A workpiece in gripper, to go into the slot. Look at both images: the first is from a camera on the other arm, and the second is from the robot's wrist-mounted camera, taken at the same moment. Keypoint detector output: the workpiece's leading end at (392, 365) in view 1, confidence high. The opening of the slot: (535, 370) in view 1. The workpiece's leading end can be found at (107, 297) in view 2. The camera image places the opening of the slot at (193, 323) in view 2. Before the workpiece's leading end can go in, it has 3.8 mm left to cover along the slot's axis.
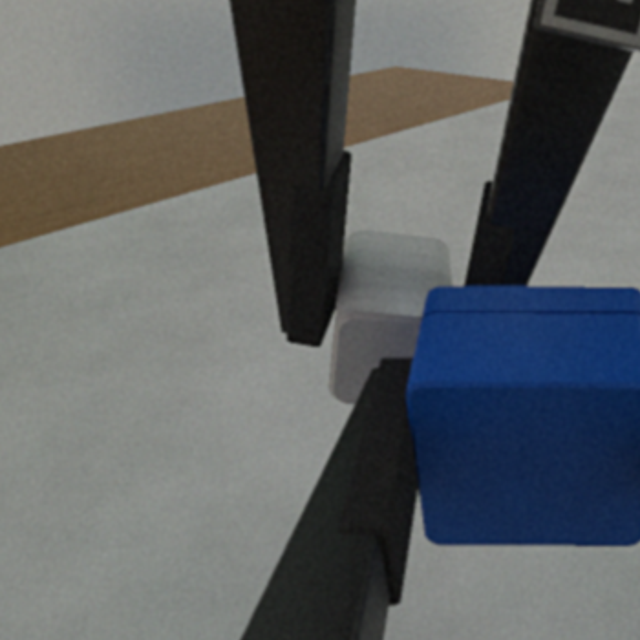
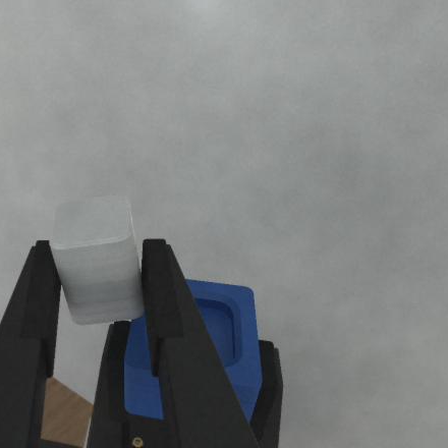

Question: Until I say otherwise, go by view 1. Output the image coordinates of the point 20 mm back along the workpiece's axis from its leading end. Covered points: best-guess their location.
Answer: (393, 303)
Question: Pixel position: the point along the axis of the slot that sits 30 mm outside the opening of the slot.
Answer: (535, 276)
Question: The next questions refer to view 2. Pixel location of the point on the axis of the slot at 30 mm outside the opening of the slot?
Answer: (203, 246)
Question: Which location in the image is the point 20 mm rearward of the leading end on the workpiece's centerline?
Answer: (96, 246)
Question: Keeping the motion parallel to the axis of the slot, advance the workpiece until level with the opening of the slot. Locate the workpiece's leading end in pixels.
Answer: (108, 305)
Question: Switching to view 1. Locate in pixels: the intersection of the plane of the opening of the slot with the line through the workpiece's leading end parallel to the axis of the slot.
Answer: (389, 379)
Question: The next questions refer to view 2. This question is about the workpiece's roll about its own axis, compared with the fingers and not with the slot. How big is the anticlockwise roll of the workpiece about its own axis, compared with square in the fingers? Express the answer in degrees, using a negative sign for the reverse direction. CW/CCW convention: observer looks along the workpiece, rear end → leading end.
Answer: 0
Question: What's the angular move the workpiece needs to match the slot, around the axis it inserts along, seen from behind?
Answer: 12 degrees clockwise
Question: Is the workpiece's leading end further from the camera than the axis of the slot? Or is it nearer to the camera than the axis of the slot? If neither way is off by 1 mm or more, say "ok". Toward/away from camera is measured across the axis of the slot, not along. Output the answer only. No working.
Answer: Further
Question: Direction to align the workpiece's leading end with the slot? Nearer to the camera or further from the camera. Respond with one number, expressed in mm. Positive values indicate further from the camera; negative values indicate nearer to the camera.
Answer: -4
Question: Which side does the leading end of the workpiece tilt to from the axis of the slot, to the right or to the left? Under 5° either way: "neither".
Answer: Right
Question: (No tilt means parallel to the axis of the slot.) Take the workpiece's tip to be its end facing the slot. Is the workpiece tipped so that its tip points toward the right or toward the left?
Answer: Its tip points toward the right.
